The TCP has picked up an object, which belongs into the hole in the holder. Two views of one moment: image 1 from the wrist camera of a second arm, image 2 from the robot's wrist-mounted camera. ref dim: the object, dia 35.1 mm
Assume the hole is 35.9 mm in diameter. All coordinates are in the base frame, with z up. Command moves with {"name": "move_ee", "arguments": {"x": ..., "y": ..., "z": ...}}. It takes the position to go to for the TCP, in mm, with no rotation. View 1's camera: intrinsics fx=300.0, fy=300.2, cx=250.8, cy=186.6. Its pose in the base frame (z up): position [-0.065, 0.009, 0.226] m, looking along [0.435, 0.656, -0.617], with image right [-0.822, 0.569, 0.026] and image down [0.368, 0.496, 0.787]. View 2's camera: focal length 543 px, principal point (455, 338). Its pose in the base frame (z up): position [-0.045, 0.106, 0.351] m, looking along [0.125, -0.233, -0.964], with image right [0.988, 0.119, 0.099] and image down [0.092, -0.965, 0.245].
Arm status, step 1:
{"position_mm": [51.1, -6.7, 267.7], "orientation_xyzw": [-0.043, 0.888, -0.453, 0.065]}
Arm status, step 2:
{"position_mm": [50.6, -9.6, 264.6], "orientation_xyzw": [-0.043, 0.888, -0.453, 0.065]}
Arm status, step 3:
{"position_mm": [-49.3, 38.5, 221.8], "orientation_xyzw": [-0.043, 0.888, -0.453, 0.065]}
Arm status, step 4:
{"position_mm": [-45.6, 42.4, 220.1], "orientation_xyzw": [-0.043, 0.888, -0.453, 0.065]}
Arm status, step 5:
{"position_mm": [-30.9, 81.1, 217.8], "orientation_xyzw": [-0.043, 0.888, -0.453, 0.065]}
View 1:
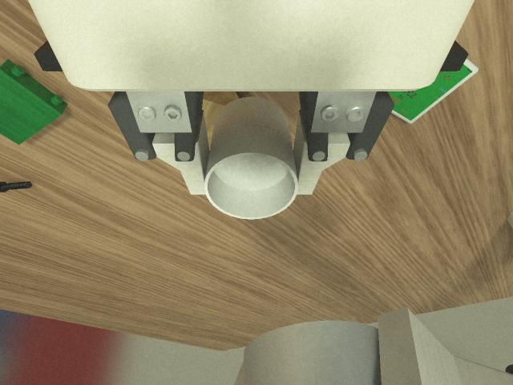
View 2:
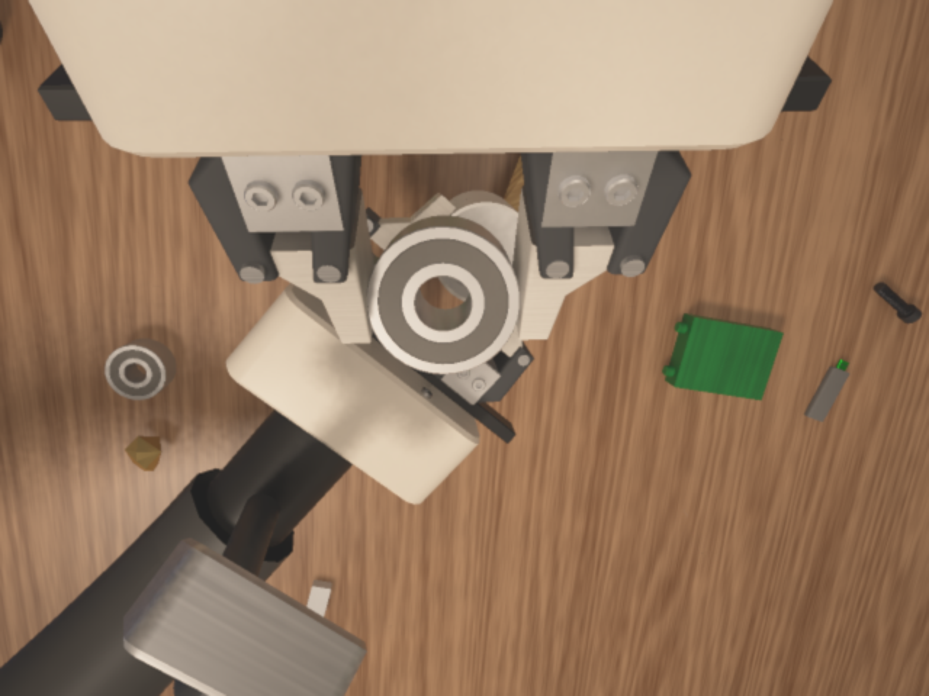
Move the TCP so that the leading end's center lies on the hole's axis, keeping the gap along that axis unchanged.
{"name": "move_ee", "arguments": {"x": -14.4, "y": 77.2, "z": 218.1}}

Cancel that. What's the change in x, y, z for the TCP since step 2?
[-81.5, 90.7, -46.8]
